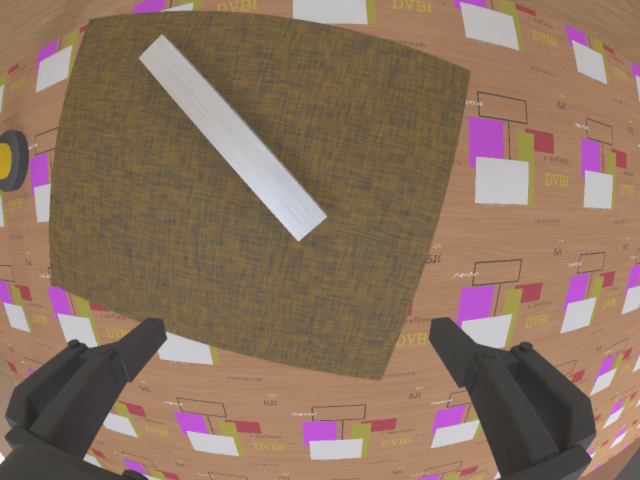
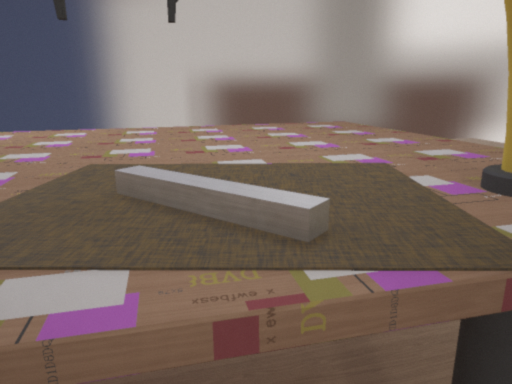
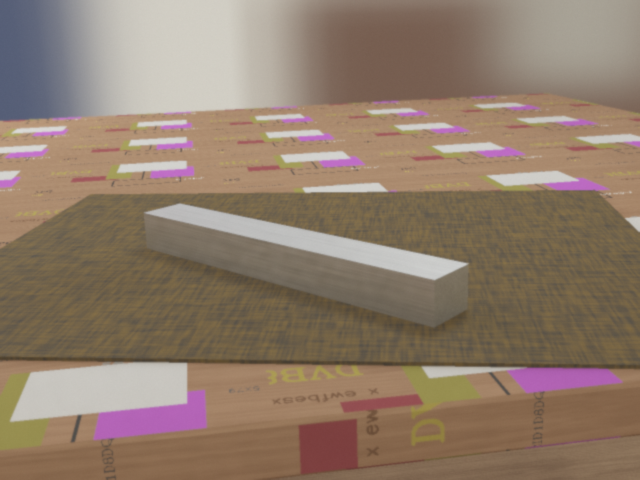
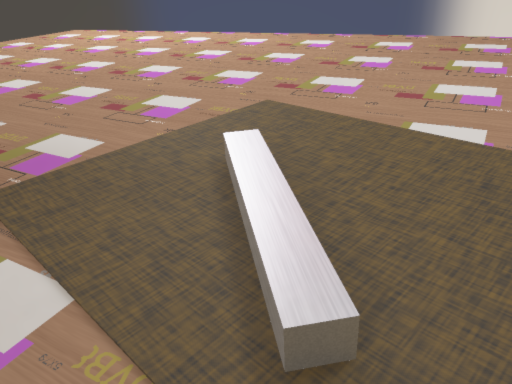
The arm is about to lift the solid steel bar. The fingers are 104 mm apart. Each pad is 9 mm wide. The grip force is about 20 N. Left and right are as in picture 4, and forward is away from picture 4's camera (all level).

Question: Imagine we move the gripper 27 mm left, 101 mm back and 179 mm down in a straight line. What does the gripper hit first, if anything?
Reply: The solid steel bar
